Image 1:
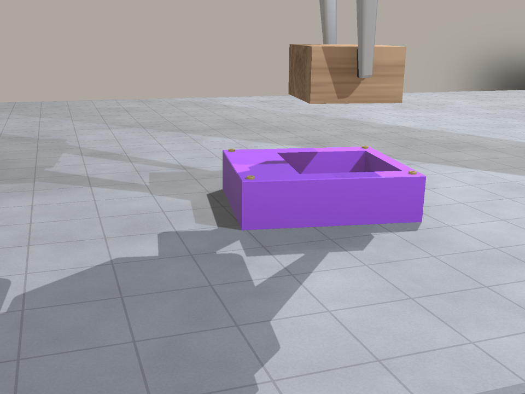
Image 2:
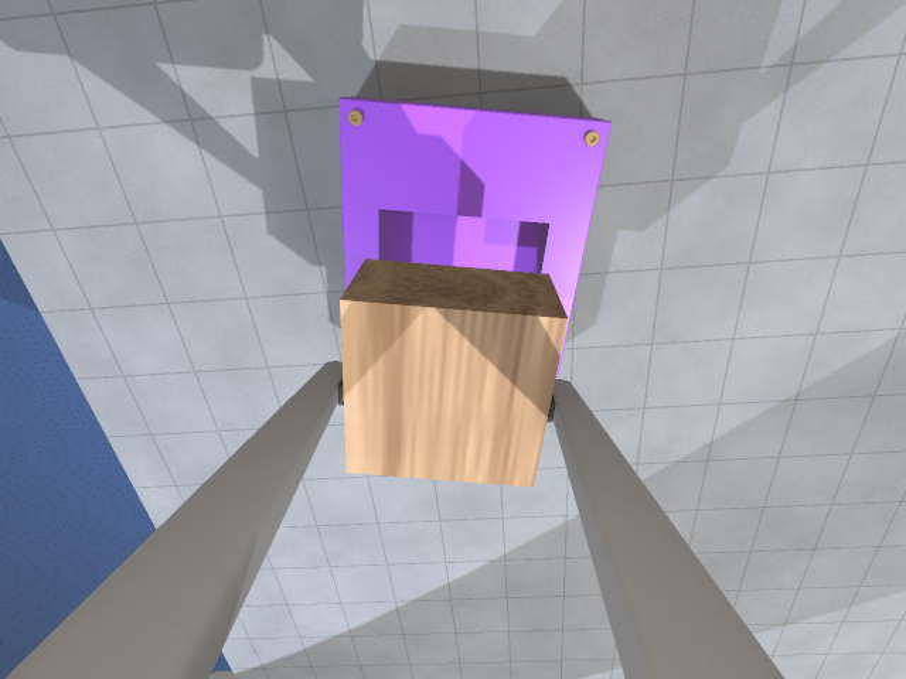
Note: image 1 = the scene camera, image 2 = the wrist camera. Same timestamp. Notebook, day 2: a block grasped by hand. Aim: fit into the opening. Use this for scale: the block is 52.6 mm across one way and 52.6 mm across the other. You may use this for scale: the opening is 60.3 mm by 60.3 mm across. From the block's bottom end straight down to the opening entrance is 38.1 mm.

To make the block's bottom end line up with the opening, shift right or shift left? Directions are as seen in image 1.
Left
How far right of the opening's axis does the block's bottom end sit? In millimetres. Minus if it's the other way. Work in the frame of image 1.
1.8
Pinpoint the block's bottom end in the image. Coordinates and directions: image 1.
(341, 98)
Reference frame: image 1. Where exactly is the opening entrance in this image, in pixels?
(335, 161)
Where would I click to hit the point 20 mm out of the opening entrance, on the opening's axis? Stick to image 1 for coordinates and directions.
(337, 128)
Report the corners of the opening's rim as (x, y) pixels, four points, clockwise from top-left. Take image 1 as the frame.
(277, 152), (365, 150), (402, 170), (299, 173)
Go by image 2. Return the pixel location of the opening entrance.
(457, 295)
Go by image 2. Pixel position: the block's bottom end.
(450, 346)
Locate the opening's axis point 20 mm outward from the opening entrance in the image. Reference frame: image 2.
(456, 318)
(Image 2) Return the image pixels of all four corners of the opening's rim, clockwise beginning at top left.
(378, 209), (549, 223), (524, 369), (378, 357)
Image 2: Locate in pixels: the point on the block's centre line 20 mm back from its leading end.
(448, 381)
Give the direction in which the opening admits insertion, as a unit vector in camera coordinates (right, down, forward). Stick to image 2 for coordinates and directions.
[0.02, -0.46, 0.89]
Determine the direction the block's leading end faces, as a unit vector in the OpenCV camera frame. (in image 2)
[0.03, -0.46, 0.89]
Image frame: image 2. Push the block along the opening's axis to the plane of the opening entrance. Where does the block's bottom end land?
(453, 298)
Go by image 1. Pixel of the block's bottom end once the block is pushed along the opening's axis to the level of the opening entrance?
(338, 161)
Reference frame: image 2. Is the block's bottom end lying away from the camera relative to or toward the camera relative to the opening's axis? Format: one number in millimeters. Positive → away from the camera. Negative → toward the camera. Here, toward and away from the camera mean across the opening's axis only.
1.5
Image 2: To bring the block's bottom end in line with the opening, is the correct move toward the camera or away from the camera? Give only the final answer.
Toward
